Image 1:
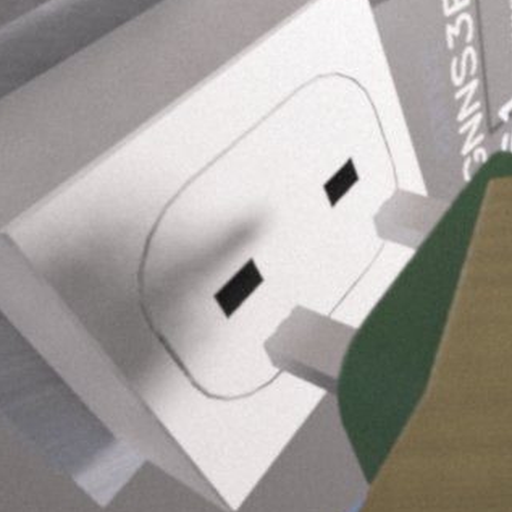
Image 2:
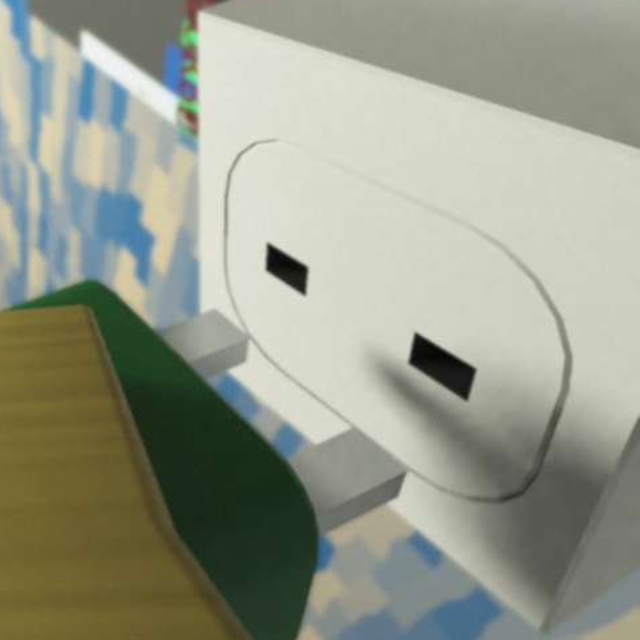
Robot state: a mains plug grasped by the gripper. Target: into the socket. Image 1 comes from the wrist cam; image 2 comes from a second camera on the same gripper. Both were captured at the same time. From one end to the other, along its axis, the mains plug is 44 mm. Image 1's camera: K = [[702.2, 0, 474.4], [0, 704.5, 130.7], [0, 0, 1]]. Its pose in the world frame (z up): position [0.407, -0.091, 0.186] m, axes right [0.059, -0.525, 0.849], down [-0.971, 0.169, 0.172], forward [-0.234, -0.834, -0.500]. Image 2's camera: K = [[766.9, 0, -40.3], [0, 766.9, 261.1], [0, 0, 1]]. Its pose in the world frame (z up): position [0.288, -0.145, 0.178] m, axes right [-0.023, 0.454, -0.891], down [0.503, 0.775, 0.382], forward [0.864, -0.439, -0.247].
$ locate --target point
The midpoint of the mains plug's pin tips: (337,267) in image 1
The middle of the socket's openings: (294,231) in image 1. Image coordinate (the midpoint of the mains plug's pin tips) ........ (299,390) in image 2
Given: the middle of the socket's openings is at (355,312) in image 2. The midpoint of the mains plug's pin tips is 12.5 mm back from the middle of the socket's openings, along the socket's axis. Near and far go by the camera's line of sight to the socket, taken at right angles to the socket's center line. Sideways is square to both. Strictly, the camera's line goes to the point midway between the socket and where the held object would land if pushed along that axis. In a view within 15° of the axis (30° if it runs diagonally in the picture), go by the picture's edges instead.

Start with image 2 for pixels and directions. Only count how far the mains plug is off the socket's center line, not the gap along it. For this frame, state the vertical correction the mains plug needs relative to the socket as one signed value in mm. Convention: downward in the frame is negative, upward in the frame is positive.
+5 mm
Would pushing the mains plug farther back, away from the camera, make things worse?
No
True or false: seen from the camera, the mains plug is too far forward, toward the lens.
True
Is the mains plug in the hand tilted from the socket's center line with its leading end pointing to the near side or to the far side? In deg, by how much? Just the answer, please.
2° to the far side
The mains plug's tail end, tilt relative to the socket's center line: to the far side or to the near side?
near side
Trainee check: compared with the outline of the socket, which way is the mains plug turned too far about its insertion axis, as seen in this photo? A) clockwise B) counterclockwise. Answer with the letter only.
A
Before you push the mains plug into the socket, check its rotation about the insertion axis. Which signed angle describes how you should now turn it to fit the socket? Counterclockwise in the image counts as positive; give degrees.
+2°
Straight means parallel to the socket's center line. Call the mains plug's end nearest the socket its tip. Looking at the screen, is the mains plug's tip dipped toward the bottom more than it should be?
Yes
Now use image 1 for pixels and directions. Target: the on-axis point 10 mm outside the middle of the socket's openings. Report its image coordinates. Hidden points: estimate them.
(347,249)
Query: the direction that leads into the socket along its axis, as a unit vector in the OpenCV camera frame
[-0.85, -0.17, 0.50]
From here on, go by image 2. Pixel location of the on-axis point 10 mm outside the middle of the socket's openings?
(289,347)
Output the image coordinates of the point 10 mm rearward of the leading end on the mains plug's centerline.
(225,423)
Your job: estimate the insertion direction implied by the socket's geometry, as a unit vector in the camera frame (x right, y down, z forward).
[0.89, -0.38, 0.25]
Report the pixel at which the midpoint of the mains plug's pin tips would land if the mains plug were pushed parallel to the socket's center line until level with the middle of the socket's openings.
(384,344)
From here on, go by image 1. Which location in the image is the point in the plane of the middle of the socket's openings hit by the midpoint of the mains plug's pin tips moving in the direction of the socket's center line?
(269,243)
